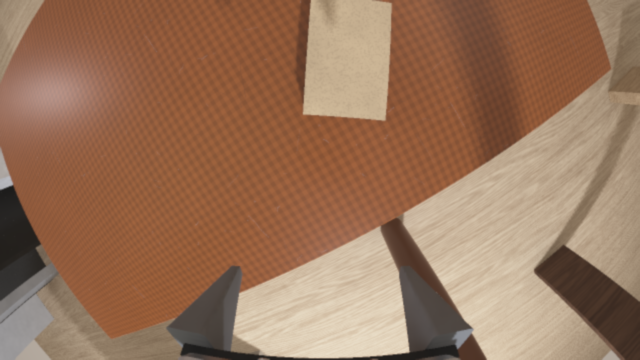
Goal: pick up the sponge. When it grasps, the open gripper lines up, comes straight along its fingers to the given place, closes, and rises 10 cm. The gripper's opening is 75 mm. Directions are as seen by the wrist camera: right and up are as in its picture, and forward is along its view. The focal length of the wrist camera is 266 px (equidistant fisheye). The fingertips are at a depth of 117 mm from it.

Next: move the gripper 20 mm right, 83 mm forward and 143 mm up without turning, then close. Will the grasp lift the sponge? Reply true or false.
true

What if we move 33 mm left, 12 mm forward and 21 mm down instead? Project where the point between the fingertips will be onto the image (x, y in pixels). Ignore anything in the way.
(258, 299)

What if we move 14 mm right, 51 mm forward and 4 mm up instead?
(341, 239)

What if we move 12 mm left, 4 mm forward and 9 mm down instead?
(296, 286)

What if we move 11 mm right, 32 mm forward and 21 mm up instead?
(339, 218)
